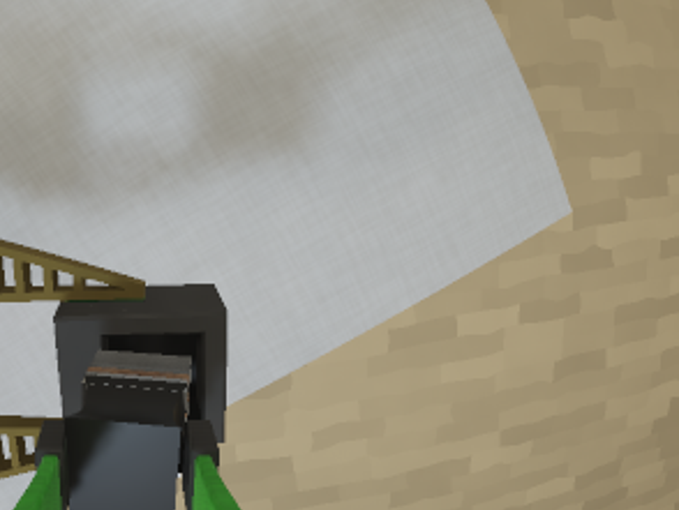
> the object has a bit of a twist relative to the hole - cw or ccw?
cw
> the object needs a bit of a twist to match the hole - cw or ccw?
ccw
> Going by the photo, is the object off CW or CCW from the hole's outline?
It's off 3.6° CW.
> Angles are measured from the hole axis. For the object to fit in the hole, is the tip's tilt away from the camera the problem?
No
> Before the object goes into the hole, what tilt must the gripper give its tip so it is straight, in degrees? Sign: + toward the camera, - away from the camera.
-3.6°
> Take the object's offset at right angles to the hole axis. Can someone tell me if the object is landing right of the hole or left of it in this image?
It's landing left of it.
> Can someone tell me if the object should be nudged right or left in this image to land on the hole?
It should be nudged right.
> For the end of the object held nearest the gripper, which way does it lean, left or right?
left
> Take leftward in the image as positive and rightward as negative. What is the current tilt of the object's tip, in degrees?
-8.2°
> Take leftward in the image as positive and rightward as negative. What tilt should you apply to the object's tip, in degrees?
8.2°
